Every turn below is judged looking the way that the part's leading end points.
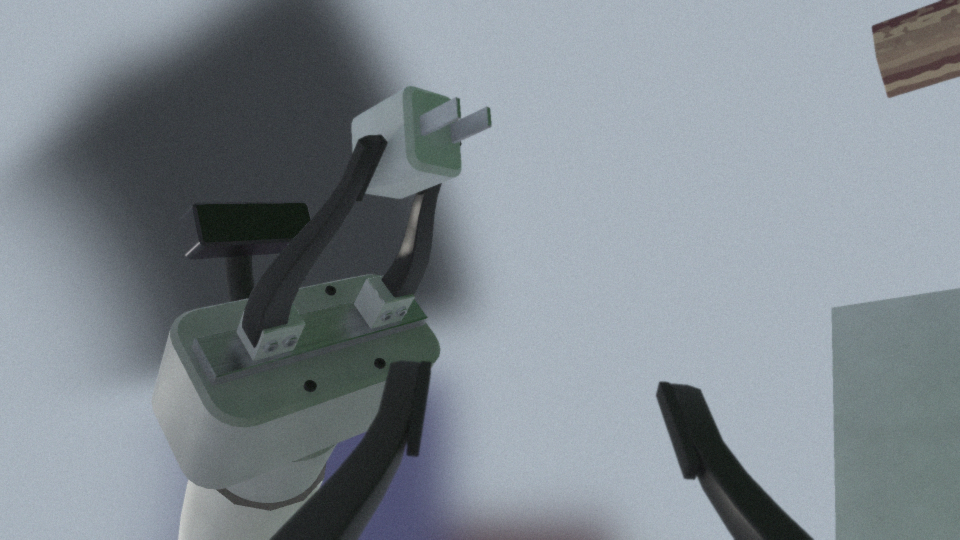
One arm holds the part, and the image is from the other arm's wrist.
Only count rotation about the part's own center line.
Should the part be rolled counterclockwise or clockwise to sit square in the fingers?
clockwise
